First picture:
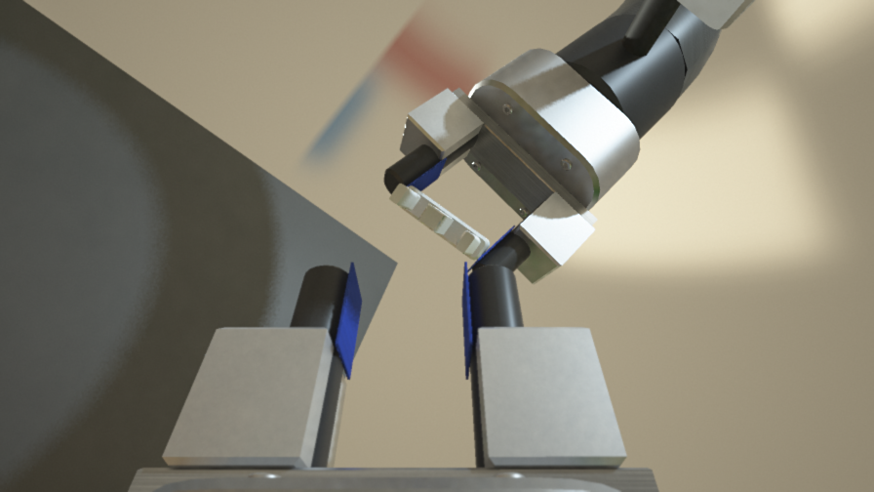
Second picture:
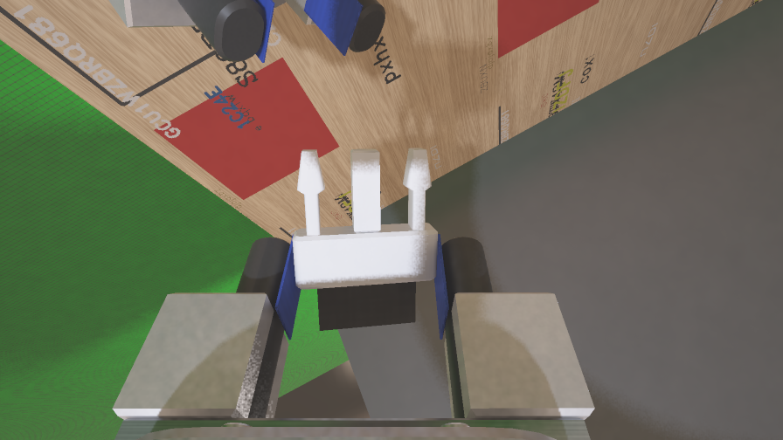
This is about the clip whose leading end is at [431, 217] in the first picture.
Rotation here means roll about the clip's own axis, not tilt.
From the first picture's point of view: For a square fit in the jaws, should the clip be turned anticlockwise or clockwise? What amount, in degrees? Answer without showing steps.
Clockwise, 10 deg
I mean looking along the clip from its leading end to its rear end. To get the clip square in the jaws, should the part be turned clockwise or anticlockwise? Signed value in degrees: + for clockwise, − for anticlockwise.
10
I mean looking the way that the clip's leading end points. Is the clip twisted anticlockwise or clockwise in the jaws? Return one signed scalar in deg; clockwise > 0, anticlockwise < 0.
10
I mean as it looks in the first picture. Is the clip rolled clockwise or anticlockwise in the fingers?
Anticlockwise
